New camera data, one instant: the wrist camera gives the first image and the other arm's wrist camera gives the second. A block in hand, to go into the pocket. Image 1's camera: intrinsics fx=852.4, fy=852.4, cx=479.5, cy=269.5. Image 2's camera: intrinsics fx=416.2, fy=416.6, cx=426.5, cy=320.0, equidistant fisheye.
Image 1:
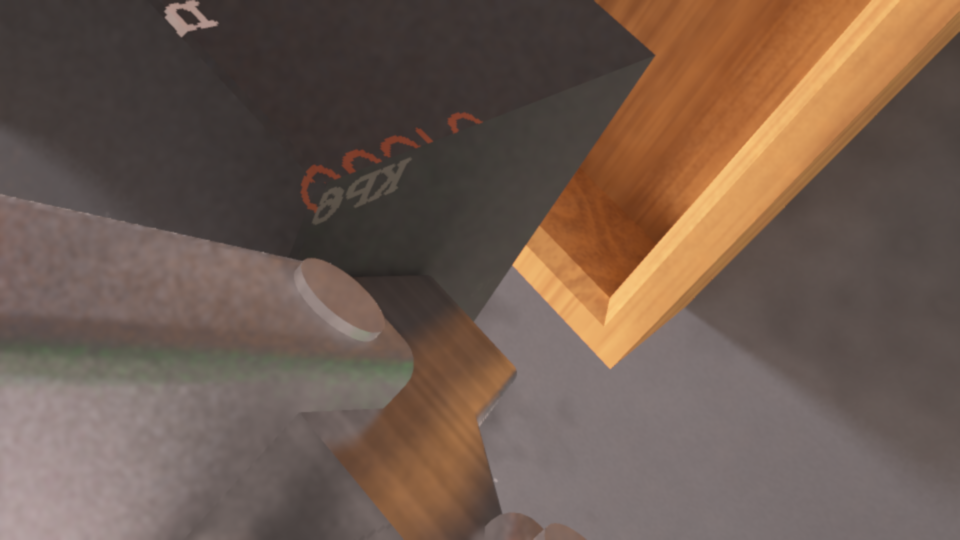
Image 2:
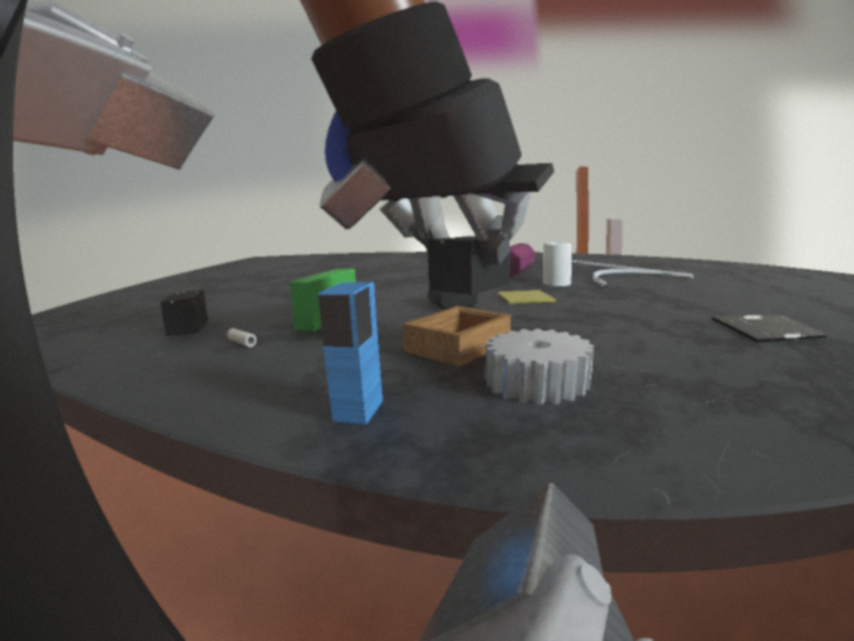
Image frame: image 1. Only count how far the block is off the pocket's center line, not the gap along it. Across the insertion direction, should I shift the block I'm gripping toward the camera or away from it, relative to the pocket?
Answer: I should shift it toward the camera.

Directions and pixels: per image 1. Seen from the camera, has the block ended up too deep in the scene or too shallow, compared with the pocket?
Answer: Too deep

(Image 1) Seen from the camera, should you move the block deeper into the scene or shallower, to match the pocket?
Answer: Shallower
